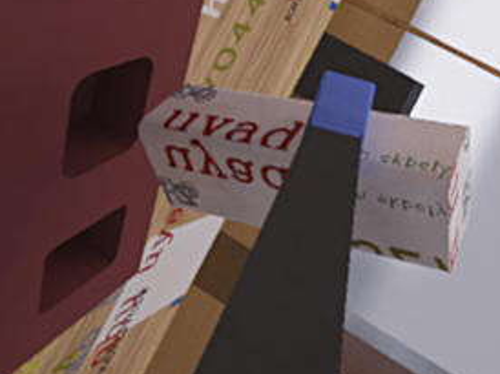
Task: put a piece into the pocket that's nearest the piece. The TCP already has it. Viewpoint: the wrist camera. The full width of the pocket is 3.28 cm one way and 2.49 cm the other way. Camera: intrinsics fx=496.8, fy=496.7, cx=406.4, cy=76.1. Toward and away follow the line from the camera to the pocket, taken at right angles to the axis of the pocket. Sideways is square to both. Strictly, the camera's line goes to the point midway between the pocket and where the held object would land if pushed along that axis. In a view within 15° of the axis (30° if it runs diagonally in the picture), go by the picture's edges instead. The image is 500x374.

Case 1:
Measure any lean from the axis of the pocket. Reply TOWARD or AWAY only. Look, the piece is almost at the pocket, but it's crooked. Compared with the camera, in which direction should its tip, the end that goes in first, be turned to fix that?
TOWARD
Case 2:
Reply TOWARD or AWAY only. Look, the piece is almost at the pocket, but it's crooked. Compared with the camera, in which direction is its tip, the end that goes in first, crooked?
AWAY
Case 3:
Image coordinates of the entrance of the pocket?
(109, 116)
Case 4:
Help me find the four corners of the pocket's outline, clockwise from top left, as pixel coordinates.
(73, 78), (156, 52), (137, 146), (58, 186)
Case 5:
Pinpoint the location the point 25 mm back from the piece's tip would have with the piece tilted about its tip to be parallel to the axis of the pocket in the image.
(262, 192)
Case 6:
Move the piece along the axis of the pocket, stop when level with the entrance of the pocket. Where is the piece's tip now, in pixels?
(117, 105)
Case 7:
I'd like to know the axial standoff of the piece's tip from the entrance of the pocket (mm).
21.4 mm
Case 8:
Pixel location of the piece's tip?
(182, 144)
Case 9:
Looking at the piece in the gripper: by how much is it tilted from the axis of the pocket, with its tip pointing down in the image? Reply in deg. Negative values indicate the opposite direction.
+15
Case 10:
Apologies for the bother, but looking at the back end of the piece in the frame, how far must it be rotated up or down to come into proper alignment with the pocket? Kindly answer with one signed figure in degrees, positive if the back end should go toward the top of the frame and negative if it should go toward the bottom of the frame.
-15°
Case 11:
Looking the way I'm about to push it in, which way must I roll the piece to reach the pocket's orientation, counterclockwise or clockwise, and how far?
Clockwise, 15°.
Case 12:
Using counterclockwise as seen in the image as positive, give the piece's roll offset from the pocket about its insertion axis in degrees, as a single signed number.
15
